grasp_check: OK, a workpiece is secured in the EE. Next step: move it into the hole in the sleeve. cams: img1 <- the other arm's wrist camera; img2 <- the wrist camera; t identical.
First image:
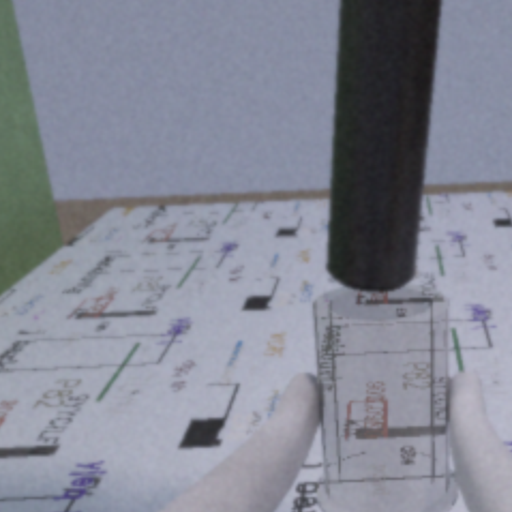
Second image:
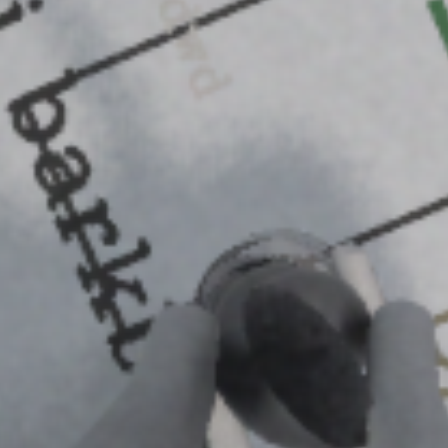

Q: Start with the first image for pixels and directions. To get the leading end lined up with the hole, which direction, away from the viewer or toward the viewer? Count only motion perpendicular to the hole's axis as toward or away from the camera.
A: Toward
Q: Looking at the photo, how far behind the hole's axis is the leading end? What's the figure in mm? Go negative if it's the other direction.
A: +2.0
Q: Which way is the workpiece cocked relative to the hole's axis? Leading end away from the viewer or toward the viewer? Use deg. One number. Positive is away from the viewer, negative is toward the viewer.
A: +3
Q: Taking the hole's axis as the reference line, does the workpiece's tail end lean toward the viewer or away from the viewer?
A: Toward
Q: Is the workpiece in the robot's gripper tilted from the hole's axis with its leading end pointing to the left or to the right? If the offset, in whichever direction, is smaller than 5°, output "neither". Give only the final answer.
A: Left
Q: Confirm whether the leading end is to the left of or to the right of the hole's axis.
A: Left
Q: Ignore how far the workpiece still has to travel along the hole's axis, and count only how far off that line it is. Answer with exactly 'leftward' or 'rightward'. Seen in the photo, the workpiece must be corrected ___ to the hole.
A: rightward
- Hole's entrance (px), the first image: (381, 302)
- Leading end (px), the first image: (370, 279)
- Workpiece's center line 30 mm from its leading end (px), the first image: (386, 62)
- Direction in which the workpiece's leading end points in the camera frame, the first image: [-0.10, 0.89, 0.44]
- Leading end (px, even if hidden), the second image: (249, 304)
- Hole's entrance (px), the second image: (267, 312)
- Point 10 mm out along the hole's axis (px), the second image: (261, 316)
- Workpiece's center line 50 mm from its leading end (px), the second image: (266, 322)
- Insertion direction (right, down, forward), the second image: [0.00, -0.02, 1.00]
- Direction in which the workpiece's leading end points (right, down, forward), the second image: [-0.12, -0.02, 0.99]
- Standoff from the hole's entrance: 2.9 mm
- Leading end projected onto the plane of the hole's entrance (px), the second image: (251, 303)
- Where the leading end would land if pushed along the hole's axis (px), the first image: (370, 298)
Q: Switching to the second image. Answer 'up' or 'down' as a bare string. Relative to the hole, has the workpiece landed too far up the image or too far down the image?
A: up
